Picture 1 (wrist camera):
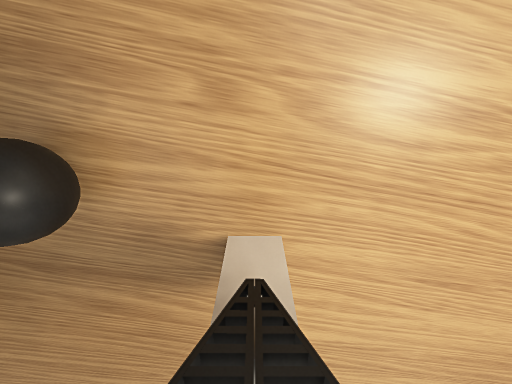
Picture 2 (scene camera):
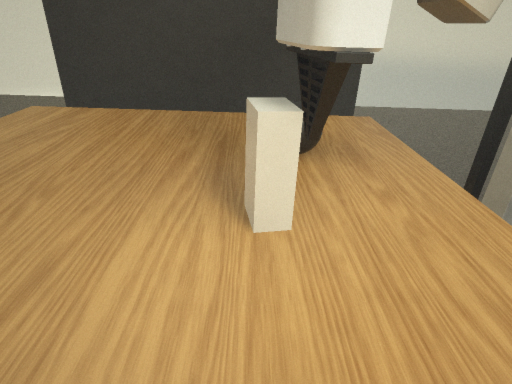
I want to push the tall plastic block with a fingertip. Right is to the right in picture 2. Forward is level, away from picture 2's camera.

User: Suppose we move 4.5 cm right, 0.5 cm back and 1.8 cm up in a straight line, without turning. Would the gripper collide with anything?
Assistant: No.
